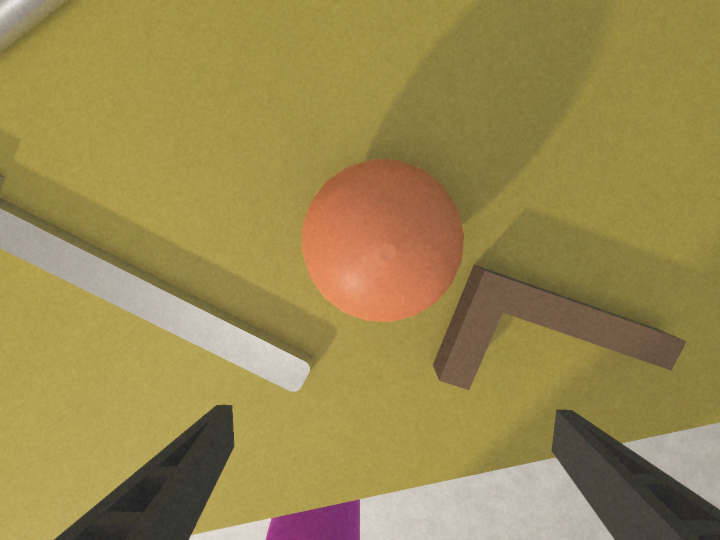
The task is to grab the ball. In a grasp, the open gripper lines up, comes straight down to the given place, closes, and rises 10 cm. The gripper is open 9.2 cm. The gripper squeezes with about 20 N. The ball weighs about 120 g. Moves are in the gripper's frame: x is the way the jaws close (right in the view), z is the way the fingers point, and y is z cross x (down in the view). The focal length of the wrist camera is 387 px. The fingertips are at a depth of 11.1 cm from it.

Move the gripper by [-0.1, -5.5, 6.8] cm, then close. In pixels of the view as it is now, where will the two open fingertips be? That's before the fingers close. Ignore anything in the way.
[276, 219] and [488, 222]

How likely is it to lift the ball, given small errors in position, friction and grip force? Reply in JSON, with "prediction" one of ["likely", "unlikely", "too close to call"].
{"prediction": "likely"}

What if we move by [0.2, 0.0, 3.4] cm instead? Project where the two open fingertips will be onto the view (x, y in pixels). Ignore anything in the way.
[269, 373] and [516, 377]

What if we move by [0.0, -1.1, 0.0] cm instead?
[231, 391] and [557, 396]

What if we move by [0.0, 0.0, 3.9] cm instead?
[266, 367] and [504, 370]

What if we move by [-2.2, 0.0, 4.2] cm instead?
[213, 363] and [447, 367]

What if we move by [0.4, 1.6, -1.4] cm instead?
[232, 513] and [589, 518]

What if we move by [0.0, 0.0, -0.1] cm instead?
[232, 427] and [555, 432]
